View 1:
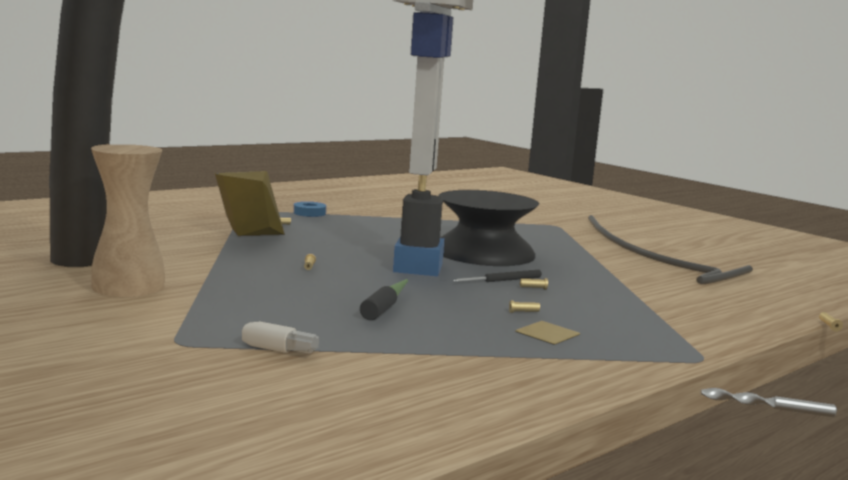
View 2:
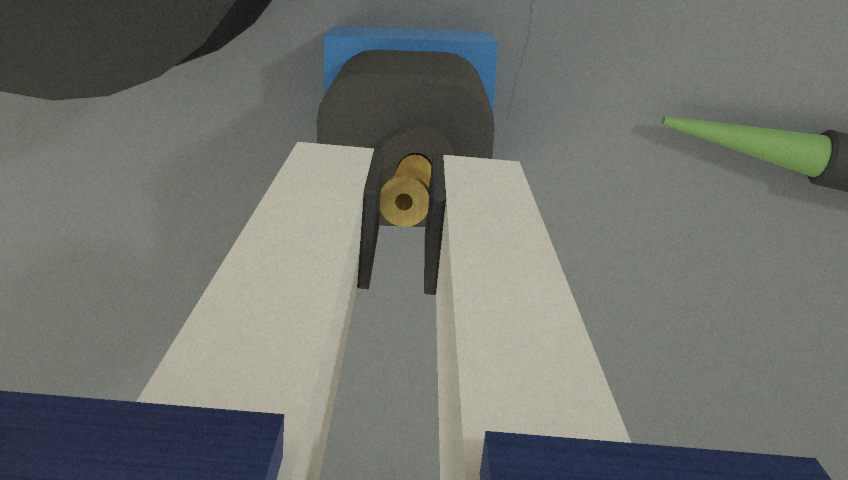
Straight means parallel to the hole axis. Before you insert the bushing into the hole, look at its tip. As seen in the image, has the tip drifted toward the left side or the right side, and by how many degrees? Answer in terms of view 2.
The right side, 4.5 degrees
